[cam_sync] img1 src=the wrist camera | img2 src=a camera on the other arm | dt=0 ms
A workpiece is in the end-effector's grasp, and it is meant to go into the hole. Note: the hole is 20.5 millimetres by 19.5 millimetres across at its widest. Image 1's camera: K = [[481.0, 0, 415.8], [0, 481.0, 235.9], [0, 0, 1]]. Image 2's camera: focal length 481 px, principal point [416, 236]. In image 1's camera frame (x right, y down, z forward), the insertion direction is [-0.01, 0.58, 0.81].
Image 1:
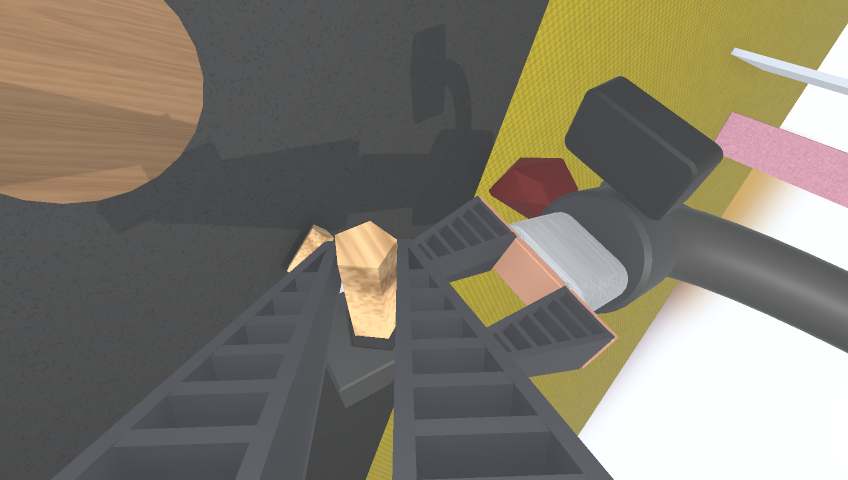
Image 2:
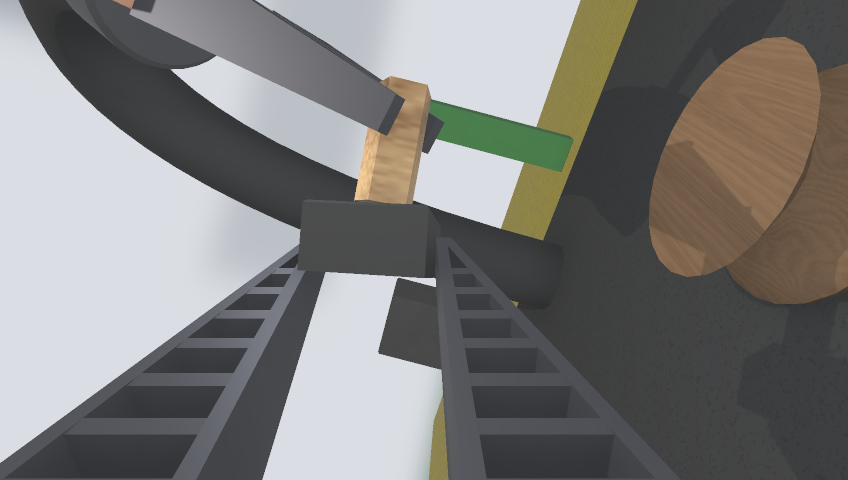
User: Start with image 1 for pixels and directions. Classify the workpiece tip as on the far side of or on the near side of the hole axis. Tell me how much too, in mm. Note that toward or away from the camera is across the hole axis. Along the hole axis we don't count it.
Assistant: Far side, 0.4 mm
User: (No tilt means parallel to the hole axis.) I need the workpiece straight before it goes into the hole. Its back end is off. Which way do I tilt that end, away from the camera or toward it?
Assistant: Toward the camera.
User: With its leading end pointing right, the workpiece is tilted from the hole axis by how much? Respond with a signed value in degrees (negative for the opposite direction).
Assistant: 1
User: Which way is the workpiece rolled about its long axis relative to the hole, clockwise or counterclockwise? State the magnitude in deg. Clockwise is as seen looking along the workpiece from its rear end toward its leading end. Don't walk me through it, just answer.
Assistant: Clockwise, 1°
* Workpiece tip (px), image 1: [376, 316]
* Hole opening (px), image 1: [375, 322]
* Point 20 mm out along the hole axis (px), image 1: [371, 292]
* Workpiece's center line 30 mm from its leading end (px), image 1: [365, 258]
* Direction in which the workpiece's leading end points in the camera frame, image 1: [0.03, 0.67, 0.74]
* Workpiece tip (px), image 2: [383, 205]
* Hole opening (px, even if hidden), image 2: [382, 215]
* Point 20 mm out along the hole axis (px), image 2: [387, 149]
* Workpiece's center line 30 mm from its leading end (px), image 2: [401, 106]
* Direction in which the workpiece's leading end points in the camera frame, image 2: [-0.18, 0.98, -0.04]
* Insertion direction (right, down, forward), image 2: [-0.06, 1.00, -0.07]
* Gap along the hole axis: 2.9 mm
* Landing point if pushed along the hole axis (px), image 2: [383, 215]
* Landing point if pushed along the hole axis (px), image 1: [376, 320]
